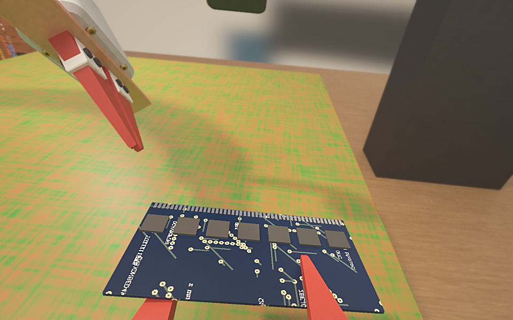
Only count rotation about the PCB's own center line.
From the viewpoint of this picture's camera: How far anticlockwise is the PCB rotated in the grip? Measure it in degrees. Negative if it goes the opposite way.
-8

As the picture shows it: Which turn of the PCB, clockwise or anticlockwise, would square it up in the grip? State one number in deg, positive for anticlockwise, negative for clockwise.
8

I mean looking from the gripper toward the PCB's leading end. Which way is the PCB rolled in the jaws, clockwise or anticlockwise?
Clockwise

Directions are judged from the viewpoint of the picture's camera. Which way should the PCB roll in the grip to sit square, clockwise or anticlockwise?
Anticlockwise
